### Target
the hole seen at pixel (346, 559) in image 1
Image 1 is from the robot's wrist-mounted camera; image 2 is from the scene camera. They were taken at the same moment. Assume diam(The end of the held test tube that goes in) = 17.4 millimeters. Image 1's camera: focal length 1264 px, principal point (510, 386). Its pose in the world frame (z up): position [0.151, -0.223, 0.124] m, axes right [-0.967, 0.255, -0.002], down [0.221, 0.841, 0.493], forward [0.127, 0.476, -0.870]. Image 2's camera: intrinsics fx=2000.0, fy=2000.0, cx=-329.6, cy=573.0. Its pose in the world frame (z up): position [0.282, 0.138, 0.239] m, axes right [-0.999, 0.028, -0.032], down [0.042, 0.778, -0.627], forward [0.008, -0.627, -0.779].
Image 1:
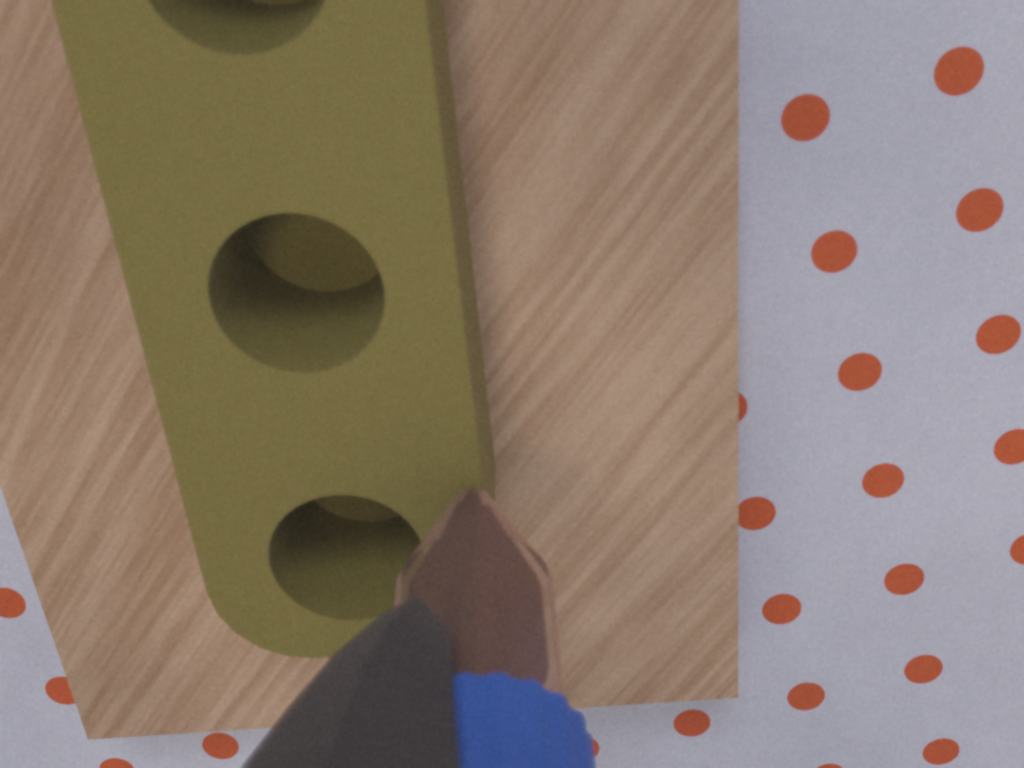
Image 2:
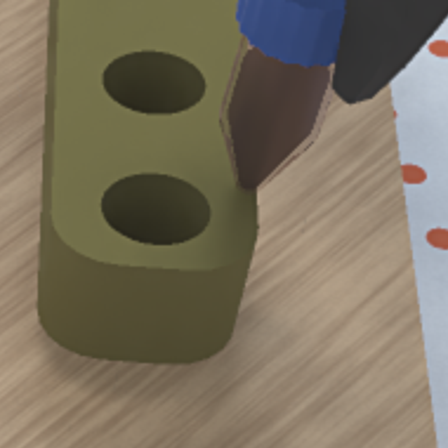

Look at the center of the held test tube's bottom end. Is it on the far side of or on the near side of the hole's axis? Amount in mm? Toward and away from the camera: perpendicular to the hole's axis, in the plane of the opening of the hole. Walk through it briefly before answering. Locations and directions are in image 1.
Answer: Image 1: leading end at (472, 501), hole at (346, 559)
Image 2: leading end at (248, 185), hole at (155, 208)
Let g be the gap along the axis, d the offset away from image 1's camera, and s the offset to the right in image 1
s ≈ 14.3 mm
In image 1 it looks -9.3 mm out along the axis: 0.62 g + 0.79 d - 0.06 s = -9.3
In image 2 it looks 6.5 mm out along the axis: 0.77 g - 0.64 d - 0.06 s = 6.5
Solving: g = 0.4 mm, d = -11.0 mm
Answer: Near side, 11.0 mm

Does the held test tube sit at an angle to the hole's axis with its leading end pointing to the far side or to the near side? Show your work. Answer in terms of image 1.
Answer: Leading end at (472, 501)
30 mm back along its center line: (477, 690)
If it were straight, that would be at (463, 673)
The difference has a component of 16.1 px to the far side
At about 7.54 px/mm, that's 16.1 / 7.54 = 2.1 mm
Its rear end leans asin(2.1 / 30) = 4° that way, so its leading end points to the near side
Answer: Near side

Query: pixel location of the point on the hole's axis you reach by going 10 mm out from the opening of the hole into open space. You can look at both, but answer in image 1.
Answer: (337, 611)

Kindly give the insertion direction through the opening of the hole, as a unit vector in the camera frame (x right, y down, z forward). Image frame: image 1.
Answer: [0.00, -0.49, 0.87]

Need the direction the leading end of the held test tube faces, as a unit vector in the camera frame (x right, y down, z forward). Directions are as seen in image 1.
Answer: [-0.04, -0.56, 0.83]

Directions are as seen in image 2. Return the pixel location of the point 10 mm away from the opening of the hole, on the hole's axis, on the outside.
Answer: (164, 164)

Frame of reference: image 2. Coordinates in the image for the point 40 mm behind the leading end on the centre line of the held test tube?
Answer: (305, 10)

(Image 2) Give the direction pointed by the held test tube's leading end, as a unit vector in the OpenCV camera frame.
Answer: [0.00, 0.56, 0.83]

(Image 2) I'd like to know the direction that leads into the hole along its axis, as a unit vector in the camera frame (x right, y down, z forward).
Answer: [0.03, 0.63, 0.78]

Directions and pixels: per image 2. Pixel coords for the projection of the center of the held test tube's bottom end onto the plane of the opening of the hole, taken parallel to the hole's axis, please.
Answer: (247, 187)

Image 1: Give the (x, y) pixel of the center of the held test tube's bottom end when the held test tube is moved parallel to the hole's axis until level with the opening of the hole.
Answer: (472, 500)

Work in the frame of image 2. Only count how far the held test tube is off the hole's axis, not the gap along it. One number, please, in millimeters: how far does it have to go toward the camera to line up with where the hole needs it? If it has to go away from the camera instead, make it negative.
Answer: +10.1 mm

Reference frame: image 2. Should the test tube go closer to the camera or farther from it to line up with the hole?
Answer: Closer
